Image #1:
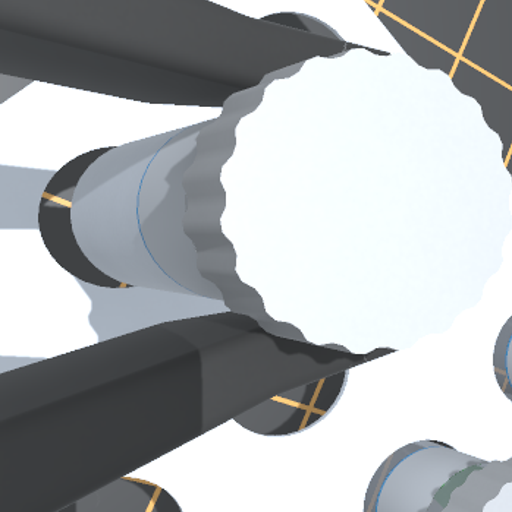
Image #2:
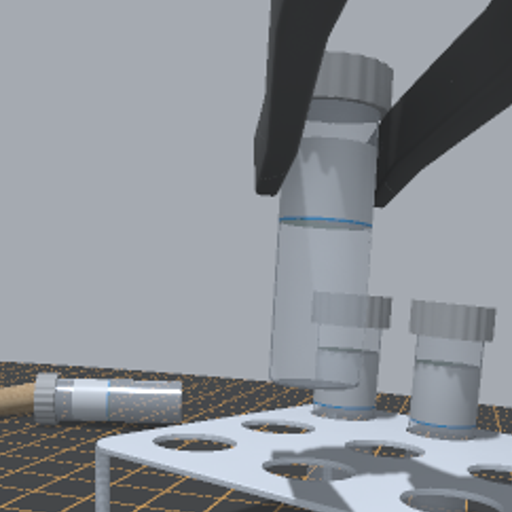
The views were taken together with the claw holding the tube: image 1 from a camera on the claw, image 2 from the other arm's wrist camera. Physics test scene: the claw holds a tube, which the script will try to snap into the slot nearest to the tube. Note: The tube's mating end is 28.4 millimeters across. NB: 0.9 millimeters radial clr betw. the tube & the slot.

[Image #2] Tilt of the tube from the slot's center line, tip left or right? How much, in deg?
Right, 0.2°
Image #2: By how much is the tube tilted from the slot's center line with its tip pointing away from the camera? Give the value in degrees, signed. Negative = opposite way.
-0.4
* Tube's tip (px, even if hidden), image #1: (156, 213)
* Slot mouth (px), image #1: (123, 217)
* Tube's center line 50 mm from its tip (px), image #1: (242, 208)
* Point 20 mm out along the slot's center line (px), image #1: (146, 216)
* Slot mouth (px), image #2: (309, 468)
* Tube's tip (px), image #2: (314, 384)
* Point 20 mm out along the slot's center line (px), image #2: (313, 406)
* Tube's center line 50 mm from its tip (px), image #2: (325, 222)
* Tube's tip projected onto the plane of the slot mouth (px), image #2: (308, 468)
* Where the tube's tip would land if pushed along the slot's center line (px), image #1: (123, 215)
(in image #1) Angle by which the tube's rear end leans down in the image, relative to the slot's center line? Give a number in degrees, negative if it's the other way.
-0.1
